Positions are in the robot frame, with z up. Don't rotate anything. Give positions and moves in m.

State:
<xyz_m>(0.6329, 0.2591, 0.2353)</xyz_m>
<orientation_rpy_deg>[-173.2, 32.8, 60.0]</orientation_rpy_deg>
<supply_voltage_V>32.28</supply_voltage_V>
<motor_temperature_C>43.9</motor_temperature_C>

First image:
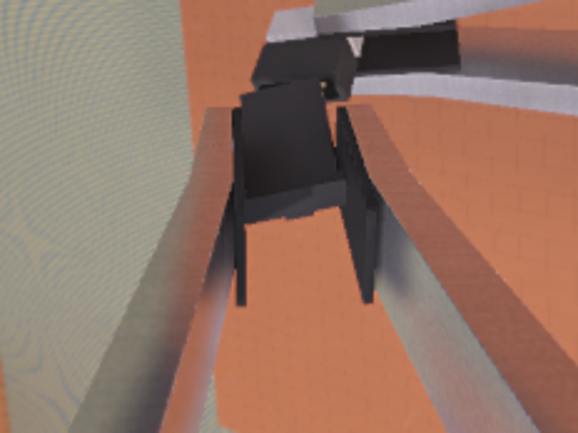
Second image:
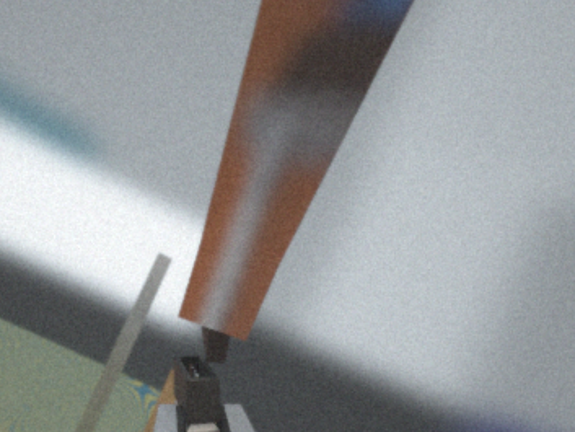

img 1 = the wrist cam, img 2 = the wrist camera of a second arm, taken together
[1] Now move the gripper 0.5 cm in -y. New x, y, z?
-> (0.6329, 0.2541, 0.2353)
